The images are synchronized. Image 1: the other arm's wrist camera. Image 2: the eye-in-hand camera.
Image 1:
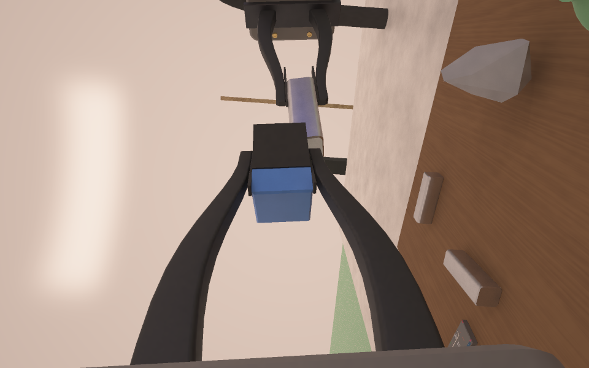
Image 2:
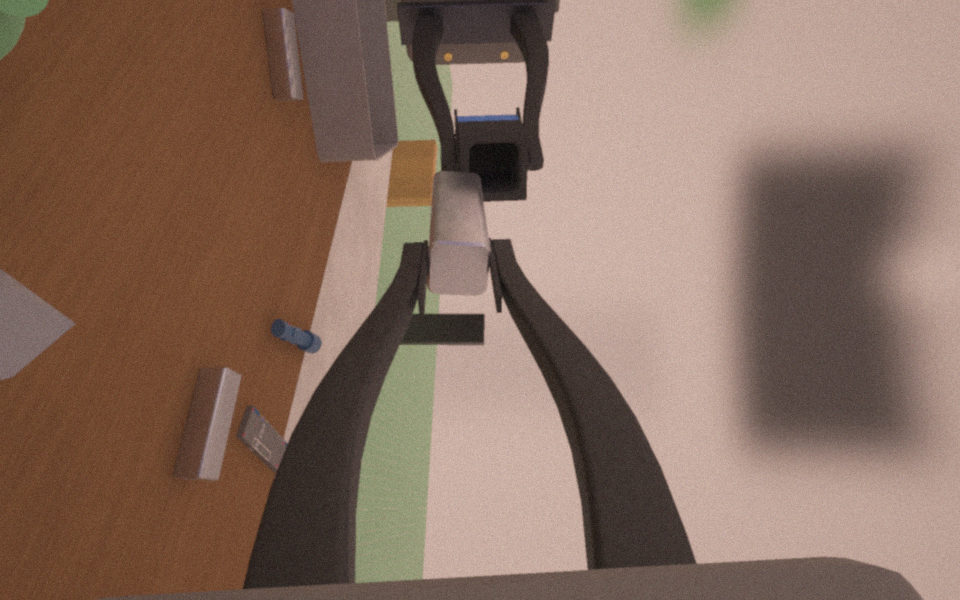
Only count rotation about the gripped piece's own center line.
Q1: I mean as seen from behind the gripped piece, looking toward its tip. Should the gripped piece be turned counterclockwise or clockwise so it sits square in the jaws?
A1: counterclockwise
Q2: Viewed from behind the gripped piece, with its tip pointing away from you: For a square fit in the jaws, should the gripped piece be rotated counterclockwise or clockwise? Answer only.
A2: counterclockwise
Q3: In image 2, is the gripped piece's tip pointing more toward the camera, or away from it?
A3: away
